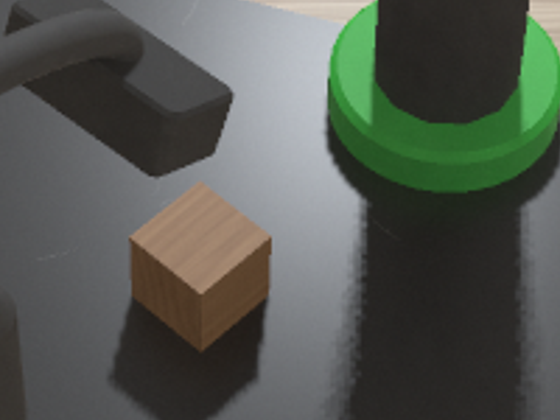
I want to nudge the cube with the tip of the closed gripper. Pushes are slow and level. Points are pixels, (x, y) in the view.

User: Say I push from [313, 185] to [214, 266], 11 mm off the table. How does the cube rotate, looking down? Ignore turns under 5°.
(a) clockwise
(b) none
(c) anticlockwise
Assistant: b
